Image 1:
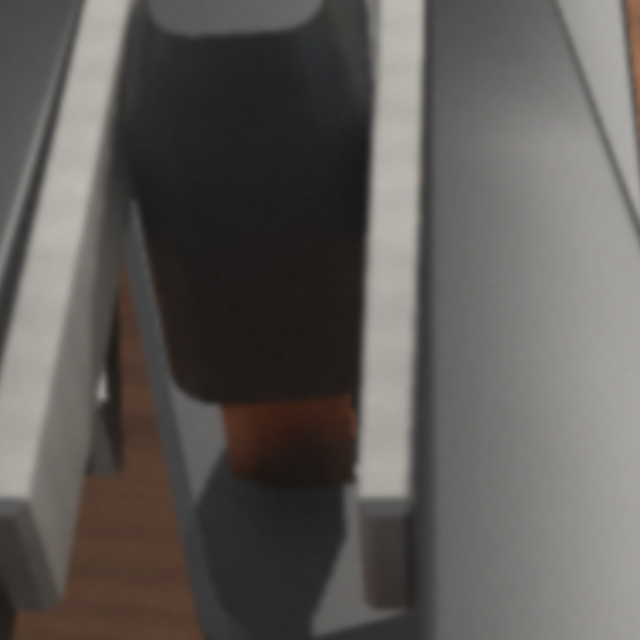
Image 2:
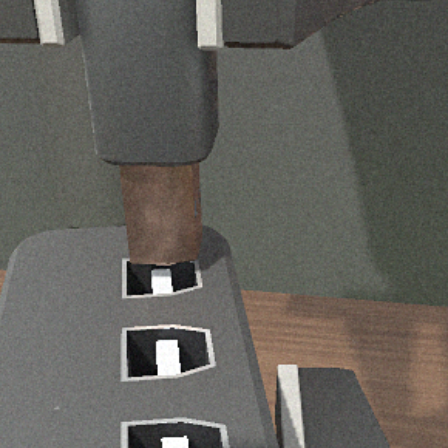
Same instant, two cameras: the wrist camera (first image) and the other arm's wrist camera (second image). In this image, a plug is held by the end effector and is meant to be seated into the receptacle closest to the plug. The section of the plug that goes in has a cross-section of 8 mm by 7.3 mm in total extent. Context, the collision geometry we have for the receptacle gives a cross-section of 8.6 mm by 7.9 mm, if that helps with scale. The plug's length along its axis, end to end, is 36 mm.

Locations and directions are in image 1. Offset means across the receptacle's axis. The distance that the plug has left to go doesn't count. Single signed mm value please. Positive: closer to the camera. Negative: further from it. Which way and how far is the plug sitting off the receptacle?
2.5

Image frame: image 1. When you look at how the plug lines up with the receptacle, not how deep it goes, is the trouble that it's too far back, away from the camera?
No

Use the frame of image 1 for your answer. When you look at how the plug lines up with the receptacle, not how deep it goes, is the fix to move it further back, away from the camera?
Yes

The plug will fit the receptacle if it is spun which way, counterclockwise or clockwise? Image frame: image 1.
counterclockwise

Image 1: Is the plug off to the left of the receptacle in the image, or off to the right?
It's off to the left.

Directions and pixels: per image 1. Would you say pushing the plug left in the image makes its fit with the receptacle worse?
Yes
